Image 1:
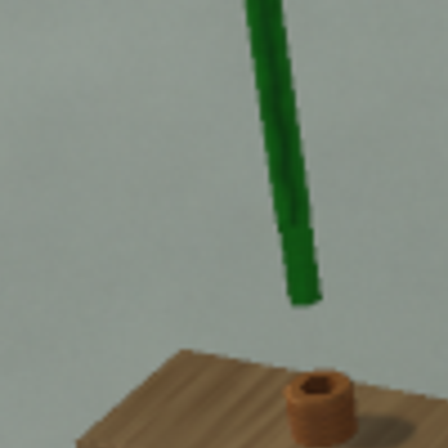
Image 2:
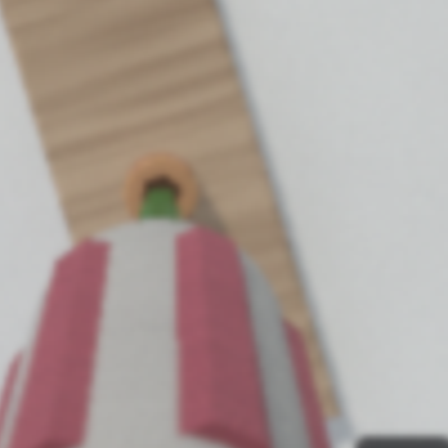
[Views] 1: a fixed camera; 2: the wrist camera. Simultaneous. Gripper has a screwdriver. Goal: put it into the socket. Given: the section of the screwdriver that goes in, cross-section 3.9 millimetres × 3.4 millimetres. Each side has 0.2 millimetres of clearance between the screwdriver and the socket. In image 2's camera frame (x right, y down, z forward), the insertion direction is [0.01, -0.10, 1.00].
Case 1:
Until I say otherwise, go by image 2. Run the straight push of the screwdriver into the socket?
Not yet. Turn the screwdriver 18 degrees counterclockwise, as seen from its rear end. Then guide it straight in.
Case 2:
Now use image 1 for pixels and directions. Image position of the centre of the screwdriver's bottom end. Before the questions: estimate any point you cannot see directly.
(305,300)
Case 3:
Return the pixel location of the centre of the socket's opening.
(318,385)
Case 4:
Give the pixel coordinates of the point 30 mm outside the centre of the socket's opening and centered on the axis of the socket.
(283,137)
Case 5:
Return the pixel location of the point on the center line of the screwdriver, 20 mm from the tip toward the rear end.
(281,133)
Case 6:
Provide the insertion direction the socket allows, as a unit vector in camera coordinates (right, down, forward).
[0.09, 0.91, 0.42]
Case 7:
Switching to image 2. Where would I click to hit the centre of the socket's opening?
(161,194)
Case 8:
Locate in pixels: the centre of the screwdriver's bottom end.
(160,207)
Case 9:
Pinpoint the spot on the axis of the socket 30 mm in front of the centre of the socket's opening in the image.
(160,238)
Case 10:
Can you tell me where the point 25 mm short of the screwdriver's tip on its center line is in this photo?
(159,246)
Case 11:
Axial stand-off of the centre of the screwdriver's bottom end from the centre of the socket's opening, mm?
10.5 mm
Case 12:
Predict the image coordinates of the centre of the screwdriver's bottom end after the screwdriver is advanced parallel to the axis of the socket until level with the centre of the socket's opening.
(160,193)
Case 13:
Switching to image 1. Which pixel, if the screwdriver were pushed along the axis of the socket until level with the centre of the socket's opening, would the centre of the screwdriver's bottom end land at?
(317,385)
